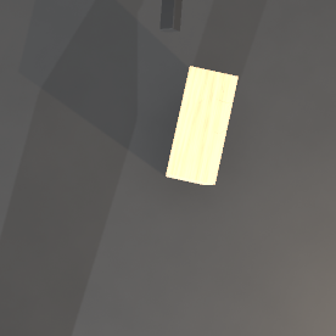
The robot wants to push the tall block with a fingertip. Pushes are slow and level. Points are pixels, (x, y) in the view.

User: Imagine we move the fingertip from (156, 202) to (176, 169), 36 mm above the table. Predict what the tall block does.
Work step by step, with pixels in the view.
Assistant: In the view, it goes mostly up.
The center of mass is at (197, 132).
The push's line passes through the center of mass.
Pushing up, through the center of mass, slides it with almost no turn.
Answer: It slides along with almost no turn.
